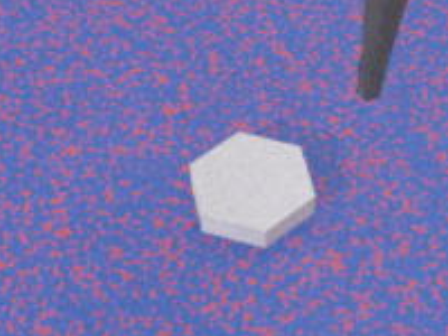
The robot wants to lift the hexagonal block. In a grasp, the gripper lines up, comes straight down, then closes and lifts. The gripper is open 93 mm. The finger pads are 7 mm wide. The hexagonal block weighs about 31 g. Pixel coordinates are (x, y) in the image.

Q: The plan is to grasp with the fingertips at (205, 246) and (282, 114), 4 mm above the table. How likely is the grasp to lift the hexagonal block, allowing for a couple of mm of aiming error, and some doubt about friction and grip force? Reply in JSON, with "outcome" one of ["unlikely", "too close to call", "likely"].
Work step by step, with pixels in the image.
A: Way in: clear.
The fingers overlap it by 9 mm from their tips.
Width at the pads: 55 mm
Once gripped, the pads press on it head-on.
Weight: about 31 g
Center of mass: (251, 188), 6 mm horizontally from the middle of where it's gripped
The pads can hold that.
Answer: {"outcome": "likely"}
